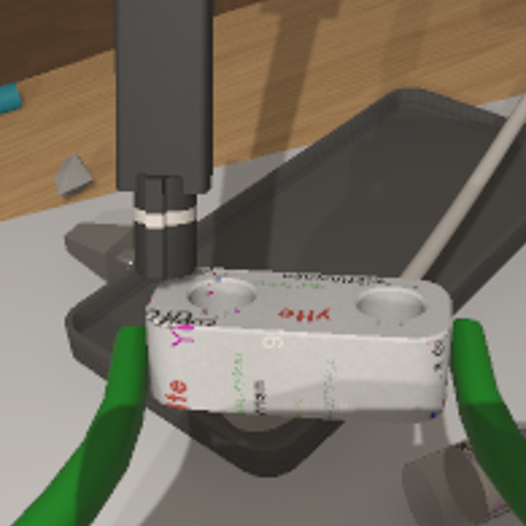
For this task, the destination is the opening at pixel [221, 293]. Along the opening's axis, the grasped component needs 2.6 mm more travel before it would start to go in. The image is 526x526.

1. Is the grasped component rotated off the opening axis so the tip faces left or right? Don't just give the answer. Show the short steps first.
Tip at (165, 270)
30 mm back along its center line: (164, 98)
If it were straight, that would be at (156, 104)
The difference has a component of 6.9 px right
At about 6.03 px/mm, that's 6.9 / 6.03 = 1.1 mm
Its rear end leans asin(1.1 / 30) = 2° that way, so its tip points left
Answer: Left
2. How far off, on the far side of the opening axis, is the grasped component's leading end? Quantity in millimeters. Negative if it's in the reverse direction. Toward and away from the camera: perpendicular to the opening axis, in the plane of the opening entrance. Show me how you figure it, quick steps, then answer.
Tip at (165, 270), opening at (221, 293)
Gap along the axis ≈ 2.6 mm
Pushed straight in, it lands at (166, 283)
Its miss has a component of 12.7 px away from the camera
Scale that way ≈ 2.62 px/mm
Offset = 12.7 / 2.62 = 4.8 mm
Answer: 4.8
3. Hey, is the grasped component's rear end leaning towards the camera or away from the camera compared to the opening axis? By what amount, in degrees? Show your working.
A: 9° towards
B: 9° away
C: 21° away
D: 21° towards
If it were straight, the grasped component would be seen about 64° from end-on
It's seen about 73° from end-on
Its rear end leans 73 - 64 = 9° away from the camera, so its tip points towards the camera
Answer: B
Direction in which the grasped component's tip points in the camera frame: [-0.02, 0.97, 0.24]
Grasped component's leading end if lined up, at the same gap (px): (221, 280)
